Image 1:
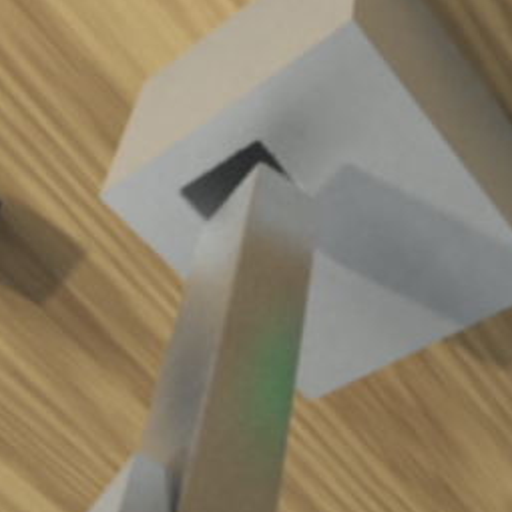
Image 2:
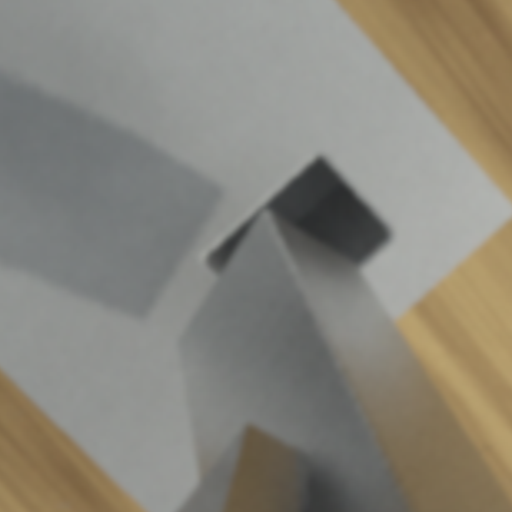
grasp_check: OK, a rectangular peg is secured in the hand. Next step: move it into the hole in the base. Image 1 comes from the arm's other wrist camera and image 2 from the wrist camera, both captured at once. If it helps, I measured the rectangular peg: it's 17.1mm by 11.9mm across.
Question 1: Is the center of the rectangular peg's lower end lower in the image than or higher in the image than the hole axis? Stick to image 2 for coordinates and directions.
lower
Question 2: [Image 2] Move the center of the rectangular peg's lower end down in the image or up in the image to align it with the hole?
up
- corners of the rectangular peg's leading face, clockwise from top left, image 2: (265, 215), (350, 267), (268, 391), (183, 341)
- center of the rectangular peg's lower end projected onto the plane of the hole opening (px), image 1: (267, 176)
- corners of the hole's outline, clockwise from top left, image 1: (178, 192), (257, 139), (304, 192), (225, 240)
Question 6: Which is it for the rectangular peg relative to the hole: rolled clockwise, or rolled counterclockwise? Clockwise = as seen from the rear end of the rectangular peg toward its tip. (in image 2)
counterclockwise
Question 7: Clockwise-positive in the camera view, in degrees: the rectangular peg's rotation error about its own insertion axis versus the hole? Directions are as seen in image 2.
-15°
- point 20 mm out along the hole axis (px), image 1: (224, 265)
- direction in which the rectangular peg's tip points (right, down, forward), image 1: [0.14, -0.68, 0.72]
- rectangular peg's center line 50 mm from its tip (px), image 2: (332, 471)
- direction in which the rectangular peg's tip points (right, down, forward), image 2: [-0.19, -0.23, 0.95]
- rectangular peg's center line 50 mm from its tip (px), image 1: (209, 449)
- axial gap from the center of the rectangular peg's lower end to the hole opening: 11 mm
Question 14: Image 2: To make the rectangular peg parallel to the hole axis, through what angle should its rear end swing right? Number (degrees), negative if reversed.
-1
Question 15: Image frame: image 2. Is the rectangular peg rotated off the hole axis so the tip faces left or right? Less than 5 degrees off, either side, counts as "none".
none
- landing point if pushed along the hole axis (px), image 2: (258, 280)
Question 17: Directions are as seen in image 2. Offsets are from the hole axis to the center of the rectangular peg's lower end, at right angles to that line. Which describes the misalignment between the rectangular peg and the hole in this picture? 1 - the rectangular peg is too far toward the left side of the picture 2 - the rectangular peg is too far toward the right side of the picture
1
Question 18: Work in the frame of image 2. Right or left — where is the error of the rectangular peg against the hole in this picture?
Left
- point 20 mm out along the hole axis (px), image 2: (319, 289)
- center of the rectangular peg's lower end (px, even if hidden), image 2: (266, 304)
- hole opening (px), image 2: (298, 247)
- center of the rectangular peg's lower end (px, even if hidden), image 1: (260, 215)
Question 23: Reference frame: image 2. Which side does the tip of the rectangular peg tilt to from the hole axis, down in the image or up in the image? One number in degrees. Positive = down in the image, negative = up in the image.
-1
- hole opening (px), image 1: (240, 192)
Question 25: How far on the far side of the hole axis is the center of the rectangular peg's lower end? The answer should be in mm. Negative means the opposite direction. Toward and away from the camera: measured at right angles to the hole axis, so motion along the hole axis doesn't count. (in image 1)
-4
